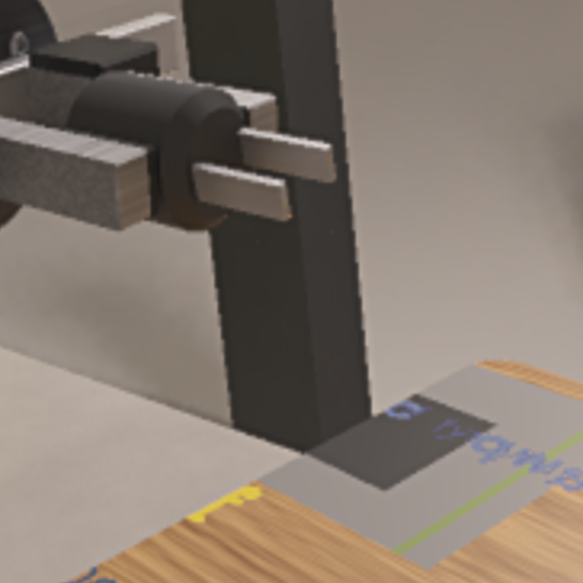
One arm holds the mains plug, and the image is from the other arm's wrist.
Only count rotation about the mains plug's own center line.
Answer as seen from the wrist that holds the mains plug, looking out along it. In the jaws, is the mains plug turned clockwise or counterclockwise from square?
clockwise
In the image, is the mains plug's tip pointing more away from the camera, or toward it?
toward
